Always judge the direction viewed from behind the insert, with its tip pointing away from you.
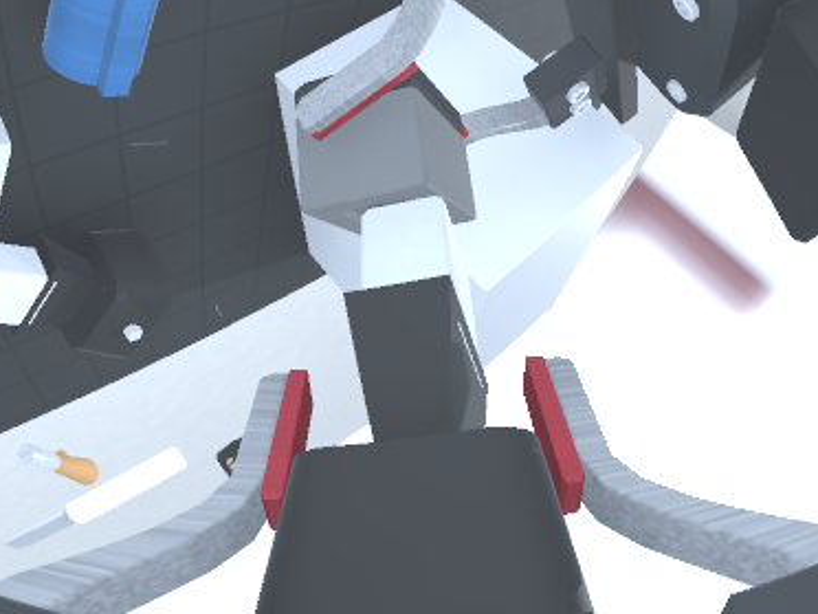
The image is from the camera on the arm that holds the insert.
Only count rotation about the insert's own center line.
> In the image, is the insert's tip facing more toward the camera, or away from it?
Away
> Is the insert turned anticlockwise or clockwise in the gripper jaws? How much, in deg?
12° anticlockwise
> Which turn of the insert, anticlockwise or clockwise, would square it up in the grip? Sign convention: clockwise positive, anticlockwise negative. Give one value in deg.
12
